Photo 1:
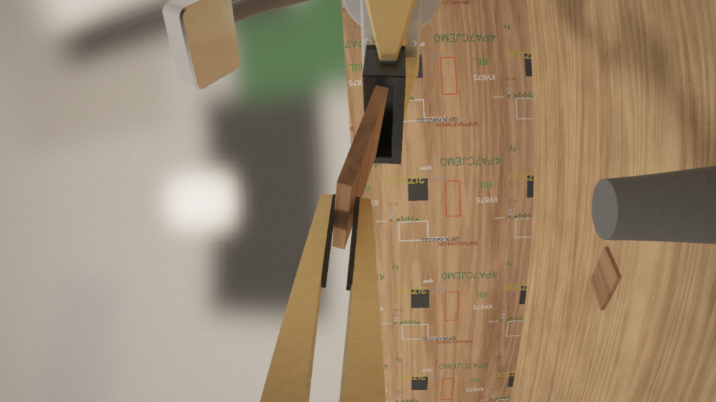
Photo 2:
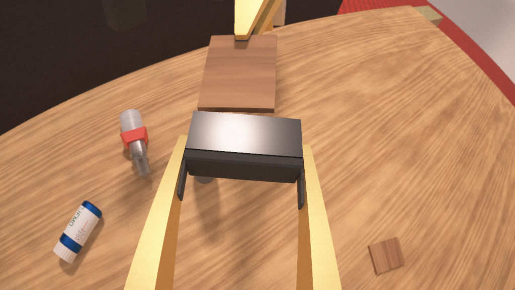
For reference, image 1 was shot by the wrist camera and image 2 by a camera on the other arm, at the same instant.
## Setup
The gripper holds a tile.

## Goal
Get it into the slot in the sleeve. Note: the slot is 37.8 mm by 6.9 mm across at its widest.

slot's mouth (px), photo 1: (383, 124)
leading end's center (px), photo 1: (376, 123)
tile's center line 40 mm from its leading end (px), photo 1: (346, 205)
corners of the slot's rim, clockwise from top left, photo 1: (374, 85), (393, 86), (391, 157), (375, 157)
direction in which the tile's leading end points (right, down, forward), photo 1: [0.26, -0.78, 0.58]
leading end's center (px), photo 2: (235, 110)
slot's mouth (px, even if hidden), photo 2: (246, 124)
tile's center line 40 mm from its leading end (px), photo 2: (243, 45)
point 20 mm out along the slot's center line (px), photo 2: (249, 92)
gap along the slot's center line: 6 mm
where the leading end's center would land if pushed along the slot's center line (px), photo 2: (234, 120)
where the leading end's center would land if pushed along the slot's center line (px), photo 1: (376, 113)
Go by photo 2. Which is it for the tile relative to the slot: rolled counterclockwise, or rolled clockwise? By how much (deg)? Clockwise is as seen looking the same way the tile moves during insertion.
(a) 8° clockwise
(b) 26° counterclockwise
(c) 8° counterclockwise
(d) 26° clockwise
a
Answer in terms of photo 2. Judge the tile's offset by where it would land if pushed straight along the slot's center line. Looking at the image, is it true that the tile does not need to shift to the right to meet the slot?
No
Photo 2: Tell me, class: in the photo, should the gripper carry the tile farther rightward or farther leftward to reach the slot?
It should carry it farther rightward.
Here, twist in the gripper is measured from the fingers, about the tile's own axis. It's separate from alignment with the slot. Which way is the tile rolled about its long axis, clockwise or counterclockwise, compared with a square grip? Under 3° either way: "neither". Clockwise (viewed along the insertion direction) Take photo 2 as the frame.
neither
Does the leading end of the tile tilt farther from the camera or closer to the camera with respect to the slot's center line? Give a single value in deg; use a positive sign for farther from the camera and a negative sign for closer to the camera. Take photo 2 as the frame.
10
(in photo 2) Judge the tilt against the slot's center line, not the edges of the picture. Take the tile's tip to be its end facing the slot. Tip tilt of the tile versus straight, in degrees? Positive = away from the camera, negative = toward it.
+10°
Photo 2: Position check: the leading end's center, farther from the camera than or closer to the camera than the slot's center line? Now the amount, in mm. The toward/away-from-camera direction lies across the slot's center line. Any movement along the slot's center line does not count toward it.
closer, 3 mm
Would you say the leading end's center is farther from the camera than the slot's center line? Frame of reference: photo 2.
no
